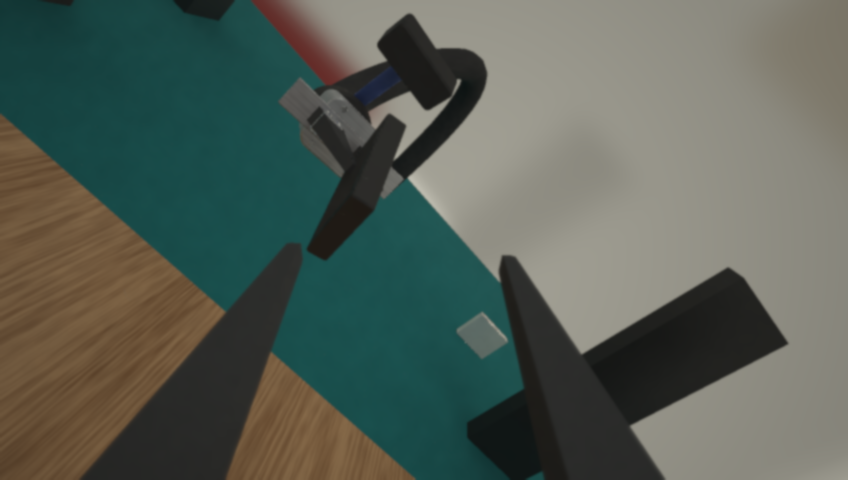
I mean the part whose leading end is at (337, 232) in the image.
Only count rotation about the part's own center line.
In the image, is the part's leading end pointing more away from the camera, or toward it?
toward
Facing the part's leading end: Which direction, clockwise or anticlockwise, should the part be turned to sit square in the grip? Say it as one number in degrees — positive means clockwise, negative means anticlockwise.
13
